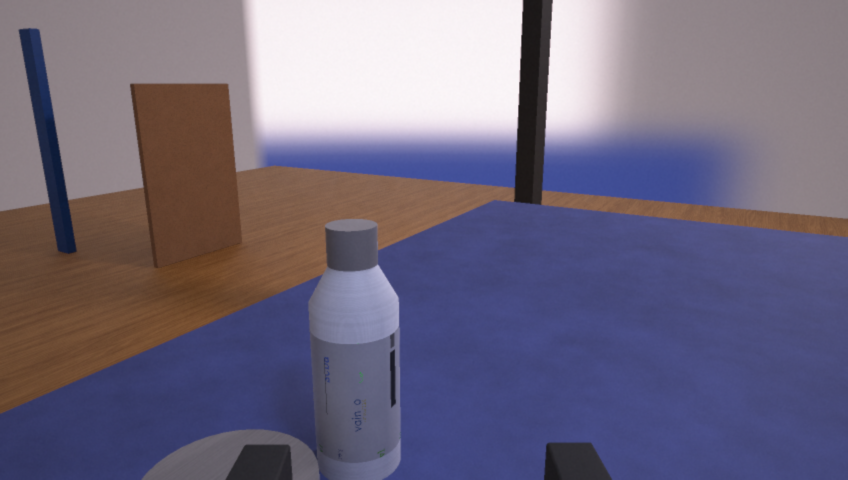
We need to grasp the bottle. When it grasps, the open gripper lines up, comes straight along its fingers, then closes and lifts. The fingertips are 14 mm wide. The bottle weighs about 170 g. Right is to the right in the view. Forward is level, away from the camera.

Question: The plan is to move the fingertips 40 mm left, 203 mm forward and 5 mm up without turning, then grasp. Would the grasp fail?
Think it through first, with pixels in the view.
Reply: Open fingertips: (302, 218) and (394, 218)
Their height above the table: 148 mm
Way in: clear.
The fingers overlap it by 17 mm from their tips.
Width at the pads: 27 mm
Once gripped, the pads press on it head-on.
Weight: about 170 g
Center of mass: (356, 365)
The pads can hold that.
Answer: No.
